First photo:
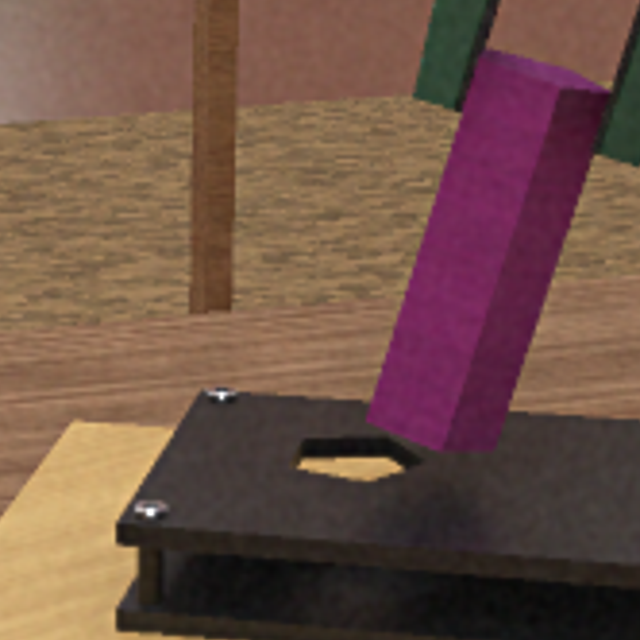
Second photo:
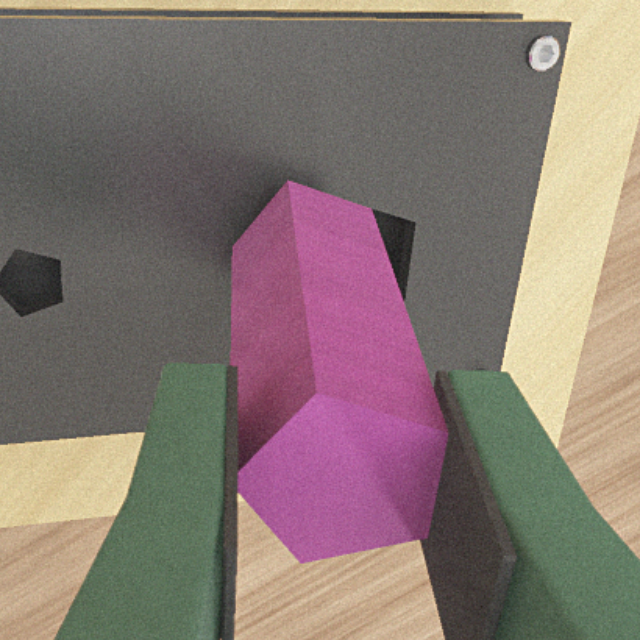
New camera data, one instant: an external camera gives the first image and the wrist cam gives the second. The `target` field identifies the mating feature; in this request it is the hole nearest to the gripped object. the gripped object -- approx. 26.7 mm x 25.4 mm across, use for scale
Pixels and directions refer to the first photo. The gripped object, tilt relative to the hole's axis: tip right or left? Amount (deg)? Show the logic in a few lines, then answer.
Tip at (425, 428)
50 mm back along its center line: (507, 174)
If it were straight, that would be at (440, 167)
The difference has a component of 68.2 px right
At about 5.42 px/mm, that's 68.2 / 5.42 = 12.6 mm
Its tail end leans asin(12.6 / 50) = 15° that way, so its tip points left
So: left, 15 degrees

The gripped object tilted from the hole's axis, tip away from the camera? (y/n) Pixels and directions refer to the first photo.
no

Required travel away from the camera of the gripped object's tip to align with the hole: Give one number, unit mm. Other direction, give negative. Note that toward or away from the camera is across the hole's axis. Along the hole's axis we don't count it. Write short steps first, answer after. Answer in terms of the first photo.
The first photo: tip at (425, 428), hole at (354, 456)
The second photo: tip at (306, 248), hole at (357, 265)
Let g be the gap along the axis, d the offset away from the first photo's camera, and s the offset to the right in the first photo
s ≈ 13.5 mm
In the first photo it looks 5.7 mm out along the axis: 0.95 g + 0.33 d = 5.7
In the second photo it looks 4.2 mm across the axis (down is positive): 0.66 d + 0.75 s = 4.2
Solving: g = 9.1 mm, d = -9.0 mm
So: 9.0

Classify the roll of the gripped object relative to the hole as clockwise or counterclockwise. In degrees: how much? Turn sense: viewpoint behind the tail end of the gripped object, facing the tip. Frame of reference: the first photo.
counterclockwise, 1 degree

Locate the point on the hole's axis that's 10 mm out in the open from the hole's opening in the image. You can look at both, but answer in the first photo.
(356, 407)

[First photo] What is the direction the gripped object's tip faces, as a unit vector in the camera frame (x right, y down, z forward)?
[-0.25, 0.86, 0.44]

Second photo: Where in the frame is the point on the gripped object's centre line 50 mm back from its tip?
(329, 396)

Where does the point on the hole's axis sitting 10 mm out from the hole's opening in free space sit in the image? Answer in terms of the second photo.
(375, 282)

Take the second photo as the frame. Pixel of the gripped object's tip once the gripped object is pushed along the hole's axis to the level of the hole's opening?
(291, 233)

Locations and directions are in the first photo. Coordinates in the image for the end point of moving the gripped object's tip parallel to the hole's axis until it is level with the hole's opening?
(422, 474)
